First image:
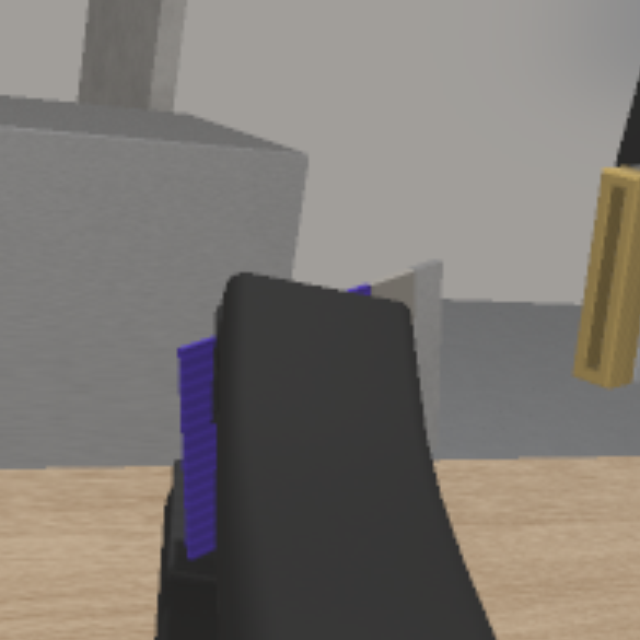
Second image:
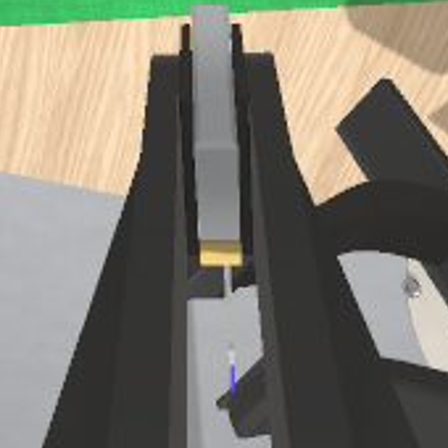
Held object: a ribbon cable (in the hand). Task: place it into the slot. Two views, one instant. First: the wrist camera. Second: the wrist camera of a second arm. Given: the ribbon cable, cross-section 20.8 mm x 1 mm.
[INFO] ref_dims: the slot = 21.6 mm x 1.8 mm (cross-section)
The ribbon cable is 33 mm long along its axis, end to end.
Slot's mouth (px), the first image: [603, 280]
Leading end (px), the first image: [436, 355]
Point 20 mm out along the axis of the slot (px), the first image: [490, 299]
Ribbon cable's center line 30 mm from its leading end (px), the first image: [211, 446]
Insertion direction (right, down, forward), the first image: [0.74, -0.12, 0.66]
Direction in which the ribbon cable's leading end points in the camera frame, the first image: [0.74, -0.25, 0.62]
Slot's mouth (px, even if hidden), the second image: [217, 184]
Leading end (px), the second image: [227, 271]
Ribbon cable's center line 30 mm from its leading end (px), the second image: [230, 343]
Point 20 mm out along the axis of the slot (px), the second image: [221, 266]
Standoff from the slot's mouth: 28.9 mm
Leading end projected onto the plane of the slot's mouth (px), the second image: [222, 157]
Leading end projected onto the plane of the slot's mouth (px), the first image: [604, 321]

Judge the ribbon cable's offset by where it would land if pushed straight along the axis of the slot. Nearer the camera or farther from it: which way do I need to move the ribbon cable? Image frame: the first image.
Nearer the camera.

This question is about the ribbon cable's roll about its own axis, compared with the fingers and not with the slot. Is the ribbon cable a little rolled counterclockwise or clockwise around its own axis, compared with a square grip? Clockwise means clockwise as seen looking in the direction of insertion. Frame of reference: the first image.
Counterclockwise

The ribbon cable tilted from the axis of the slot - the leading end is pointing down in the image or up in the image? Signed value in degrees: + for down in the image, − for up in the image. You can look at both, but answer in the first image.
-8

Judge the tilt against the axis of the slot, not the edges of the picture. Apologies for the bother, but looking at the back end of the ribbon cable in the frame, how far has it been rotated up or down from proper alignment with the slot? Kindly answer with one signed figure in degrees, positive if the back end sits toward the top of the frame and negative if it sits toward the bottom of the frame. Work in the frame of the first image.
-8°

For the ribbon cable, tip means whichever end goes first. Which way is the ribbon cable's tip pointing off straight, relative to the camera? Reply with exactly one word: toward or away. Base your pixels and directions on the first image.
toward

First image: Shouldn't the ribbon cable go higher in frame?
Yes

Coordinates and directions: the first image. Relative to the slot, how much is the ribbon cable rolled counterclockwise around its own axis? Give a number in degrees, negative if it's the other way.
0

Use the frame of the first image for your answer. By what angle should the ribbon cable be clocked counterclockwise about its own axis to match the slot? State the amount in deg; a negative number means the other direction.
0

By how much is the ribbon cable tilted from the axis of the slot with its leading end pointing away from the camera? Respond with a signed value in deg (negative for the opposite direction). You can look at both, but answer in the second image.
-8
